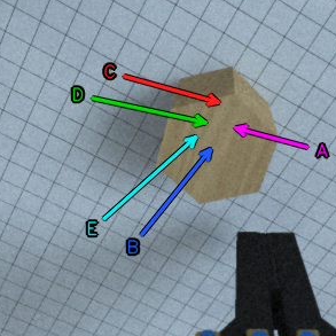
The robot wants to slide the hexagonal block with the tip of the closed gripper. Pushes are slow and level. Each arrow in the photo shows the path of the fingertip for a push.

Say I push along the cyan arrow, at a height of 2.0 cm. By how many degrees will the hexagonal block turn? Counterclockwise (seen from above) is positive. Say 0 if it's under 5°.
-17
